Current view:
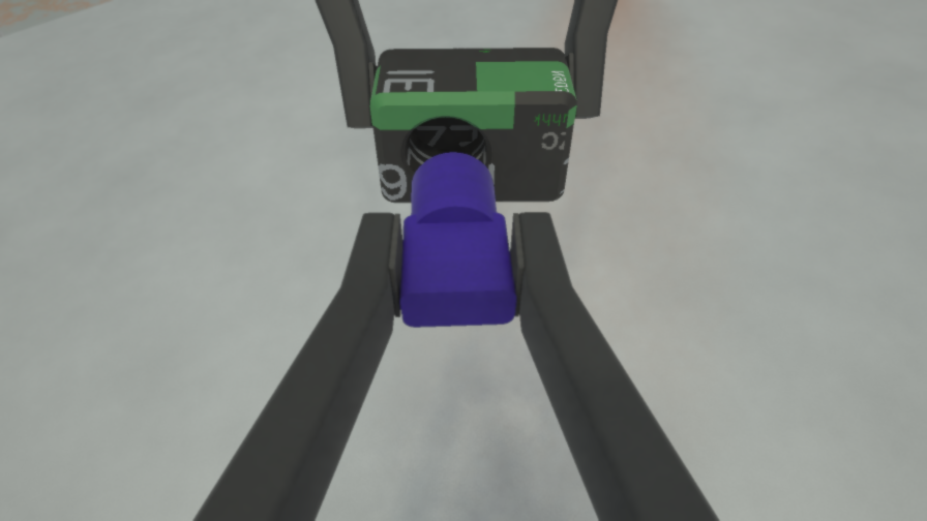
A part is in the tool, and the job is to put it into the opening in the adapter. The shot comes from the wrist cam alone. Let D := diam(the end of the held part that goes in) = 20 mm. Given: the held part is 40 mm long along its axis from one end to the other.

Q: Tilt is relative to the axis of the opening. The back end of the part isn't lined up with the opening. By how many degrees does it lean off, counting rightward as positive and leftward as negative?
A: +2°
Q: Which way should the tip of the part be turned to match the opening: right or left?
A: Right
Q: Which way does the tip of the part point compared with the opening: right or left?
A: Left
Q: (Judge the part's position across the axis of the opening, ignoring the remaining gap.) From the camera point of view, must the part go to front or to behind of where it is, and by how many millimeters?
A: To front, 4.7 mm
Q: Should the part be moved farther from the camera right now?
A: No
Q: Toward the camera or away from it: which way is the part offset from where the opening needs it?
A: Away
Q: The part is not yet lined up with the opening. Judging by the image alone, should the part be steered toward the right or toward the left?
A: Toward the left
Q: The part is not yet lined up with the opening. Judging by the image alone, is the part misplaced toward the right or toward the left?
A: Toward the right
